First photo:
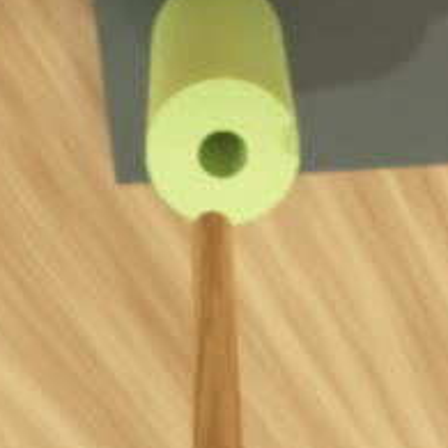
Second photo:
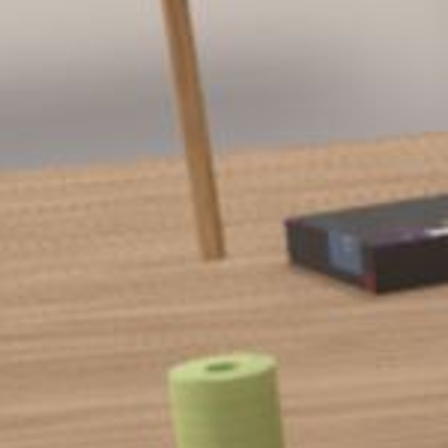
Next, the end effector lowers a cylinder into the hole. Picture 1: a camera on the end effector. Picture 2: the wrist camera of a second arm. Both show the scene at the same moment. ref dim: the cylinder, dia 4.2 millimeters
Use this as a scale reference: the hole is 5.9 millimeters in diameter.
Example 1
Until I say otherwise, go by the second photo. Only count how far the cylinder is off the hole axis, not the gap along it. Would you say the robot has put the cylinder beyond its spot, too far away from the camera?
Yes
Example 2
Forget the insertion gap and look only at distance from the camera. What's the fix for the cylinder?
Move it toward the camera.
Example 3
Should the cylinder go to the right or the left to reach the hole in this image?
The left
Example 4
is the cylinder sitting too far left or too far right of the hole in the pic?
too far right
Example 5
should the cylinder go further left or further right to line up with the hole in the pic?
further left
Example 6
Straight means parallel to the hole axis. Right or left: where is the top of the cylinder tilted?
left
